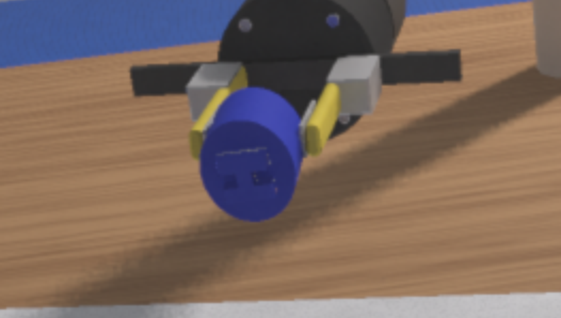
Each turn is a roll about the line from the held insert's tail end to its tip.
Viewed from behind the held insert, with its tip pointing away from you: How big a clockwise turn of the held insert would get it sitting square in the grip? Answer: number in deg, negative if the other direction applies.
-4.2

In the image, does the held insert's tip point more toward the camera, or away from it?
Toward

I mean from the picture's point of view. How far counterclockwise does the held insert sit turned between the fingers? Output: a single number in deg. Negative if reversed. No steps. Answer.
4.2
